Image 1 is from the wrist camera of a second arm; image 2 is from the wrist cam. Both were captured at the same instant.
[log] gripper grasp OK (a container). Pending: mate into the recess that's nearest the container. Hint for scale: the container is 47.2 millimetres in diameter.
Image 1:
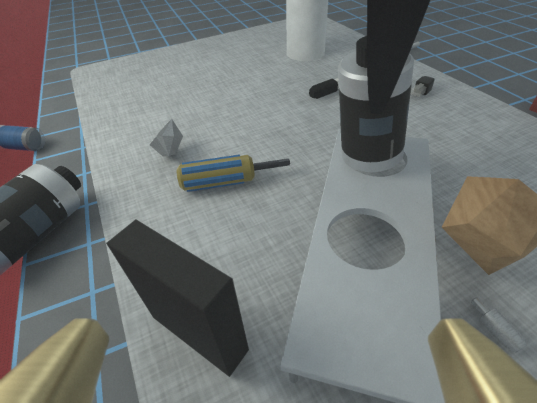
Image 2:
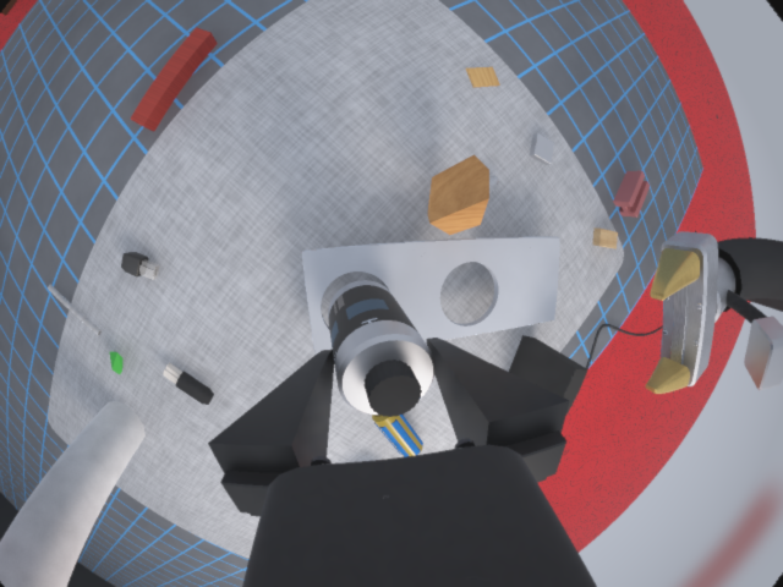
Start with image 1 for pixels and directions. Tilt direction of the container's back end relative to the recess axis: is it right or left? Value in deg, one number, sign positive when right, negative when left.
-8
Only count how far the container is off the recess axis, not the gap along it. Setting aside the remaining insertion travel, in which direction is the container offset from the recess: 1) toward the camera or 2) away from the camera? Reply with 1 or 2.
1
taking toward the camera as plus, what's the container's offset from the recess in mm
+3.0 mm
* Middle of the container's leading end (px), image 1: (371, 154)
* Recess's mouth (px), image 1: (374, 156)
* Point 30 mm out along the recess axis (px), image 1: (381, 124)
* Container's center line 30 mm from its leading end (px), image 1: (372, 122)
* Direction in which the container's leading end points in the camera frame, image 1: [0.18, 0.70, 0.69]
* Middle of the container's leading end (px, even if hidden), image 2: (362, 312)
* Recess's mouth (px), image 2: (357, 307)
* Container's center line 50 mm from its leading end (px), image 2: (377, 350)
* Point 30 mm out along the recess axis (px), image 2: (362, 321)
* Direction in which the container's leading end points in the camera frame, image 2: [-0.23, -0.37, 0.90]
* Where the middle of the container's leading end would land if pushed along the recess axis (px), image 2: (361, 310)
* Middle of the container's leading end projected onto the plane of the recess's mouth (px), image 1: (371, 157)
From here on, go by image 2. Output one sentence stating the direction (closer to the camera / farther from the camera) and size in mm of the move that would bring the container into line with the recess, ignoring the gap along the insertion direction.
Move it 3.4 mm closer to the camera.
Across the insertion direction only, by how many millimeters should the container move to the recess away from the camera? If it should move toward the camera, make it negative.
-3.4 mm
